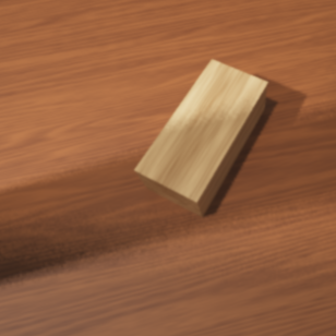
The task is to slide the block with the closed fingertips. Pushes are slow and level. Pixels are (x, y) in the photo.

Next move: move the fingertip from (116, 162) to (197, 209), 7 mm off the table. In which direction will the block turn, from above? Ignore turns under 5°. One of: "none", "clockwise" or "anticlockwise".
anticlockwise
